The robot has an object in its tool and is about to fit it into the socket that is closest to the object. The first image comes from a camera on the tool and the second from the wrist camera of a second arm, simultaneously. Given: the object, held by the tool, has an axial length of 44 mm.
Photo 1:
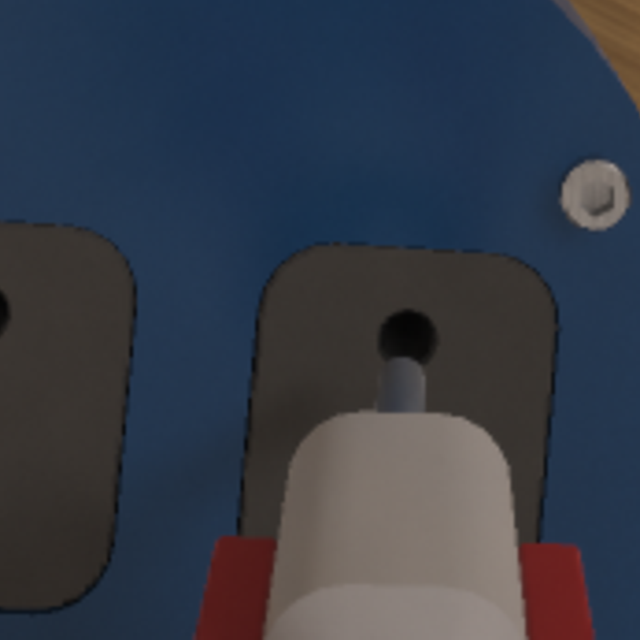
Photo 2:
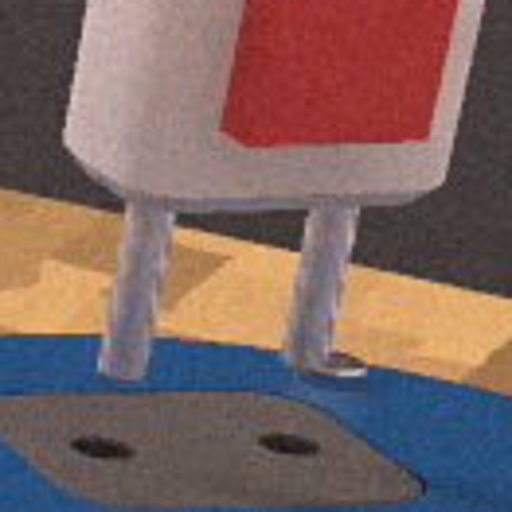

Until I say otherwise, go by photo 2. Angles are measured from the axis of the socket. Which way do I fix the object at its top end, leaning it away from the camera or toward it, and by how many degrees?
Away from the camera, 3.5°
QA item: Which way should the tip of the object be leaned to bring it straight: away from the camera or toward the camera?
The tip should be leaned 3.5° toward the camera.
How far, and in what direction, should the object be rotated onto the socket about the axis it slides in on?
3.8 degrees clockwise
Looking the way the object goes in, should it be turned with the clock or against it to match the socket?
With it
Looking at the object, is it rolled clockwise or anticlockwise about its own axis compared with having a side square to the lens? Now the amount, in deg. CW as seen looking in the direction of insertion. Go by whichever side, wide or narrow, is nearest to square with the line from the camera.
35.0 degrees anticlockwise
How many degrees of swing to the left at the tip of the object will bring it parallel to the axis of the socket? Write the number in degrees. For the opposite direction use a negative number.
-1.2
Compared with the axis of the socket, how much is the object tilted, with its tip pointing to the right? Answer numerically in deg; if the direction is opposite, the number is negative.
-1.2
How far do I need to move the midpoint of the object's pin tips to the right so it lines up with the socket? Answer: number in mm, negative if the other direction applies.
-0.2
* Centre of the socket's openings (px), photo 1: x=398, y=439
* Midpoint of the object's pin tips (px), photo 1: x=399, y=484
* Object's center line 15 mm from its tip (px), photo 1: x=396, y=587
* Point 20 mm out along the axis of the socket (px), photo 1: x=410, y=571
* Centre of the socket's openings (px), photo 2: x=196, y=446
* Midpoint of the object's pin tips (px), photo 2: x=212, y=370
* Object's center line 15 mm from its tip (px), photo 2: x=243, y=214
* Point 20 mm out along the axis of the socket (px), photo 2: x=233, y=236
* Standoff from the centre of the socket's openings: 7.5 mm
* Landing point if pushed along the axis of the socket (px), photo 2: x=198, y=447
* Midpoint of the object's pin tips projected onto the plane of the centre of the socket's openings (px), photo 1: x=395, y=439
